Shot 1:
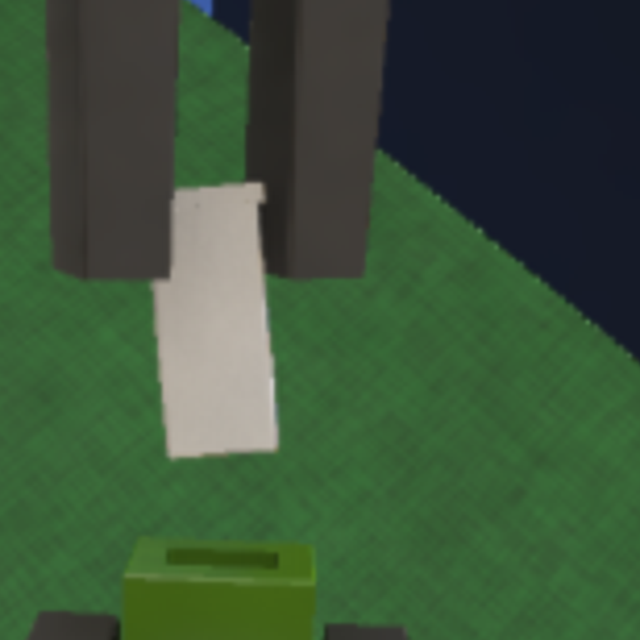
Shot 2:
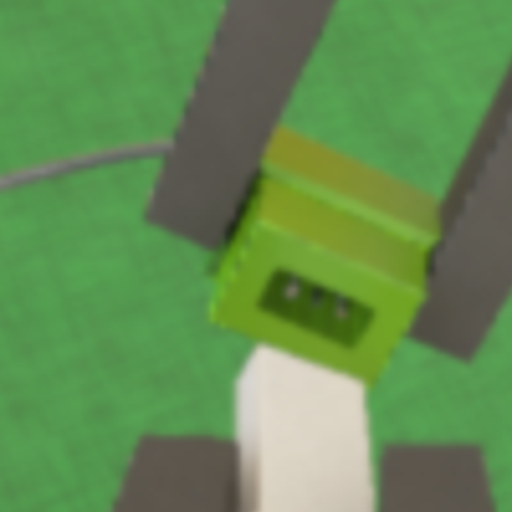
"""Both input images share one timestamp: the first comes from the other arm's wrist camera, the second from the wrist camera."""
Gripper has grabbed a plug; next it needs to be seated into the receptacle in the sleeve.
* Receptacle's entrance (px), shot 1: (222, 558)
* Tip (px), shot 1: (224, 451)
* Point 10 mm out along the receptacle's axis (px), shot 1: (224, 470)
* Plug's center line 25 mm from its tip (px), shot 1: (204, 224)
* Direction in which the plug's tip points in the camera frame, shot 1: [0.09, 1.00, 0.01]
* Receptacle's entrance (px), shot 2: (315, 308)
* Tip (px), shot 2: (300, 382)
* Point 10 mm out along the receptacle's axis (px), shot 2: (312, 350)
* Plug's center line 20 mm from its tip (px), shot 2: (306, 508)
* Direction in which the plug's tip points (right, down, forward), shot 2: [-0.09, -0.41, 0.91]
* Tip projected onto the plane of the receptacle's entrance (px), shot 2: (305, 333)
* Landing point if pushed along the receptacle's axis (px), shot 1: (221, 548)
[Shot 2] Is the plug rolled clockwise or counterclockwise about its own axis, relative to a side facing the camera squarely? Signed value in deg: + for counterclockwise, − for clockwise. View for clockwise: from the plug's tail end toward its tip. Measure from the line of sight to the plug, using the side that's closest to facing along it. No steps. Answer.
-27
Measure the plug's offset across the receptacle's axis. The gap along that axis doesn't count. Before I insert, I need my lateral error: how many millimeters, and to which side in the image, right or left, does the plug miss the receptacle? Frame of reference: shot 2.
0.9 mm, left
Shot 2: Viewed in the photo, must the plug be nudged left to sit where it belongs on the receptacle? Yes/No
No
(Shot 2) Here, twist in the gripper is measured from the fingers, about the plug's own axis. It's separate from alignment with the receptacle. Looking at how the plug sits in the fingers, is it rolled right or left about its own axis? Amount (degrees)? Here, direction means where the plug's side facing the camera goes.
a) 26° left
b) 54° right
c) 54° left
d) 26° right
d
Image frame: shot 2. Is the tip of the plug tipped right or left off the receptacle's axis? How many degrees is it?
Left, 5°
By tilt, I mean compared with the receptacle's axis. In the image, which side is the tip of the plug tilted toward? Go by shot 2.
Left
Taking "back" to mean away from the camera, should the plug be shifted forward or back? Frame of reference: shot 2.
forward
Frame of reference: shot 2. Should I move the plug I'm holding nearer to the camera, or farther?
I should move it nearer.
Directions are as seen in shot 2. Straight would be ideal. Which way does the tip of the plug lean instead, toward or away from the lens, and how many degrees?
Toward the lens, 8°
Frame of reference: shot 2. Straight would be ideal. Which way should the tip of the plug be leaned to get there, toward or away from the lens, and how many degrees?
Away from the lens, 8°
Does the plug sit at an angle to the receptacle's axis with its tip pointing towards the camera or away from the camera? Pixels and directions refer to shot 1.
Towards
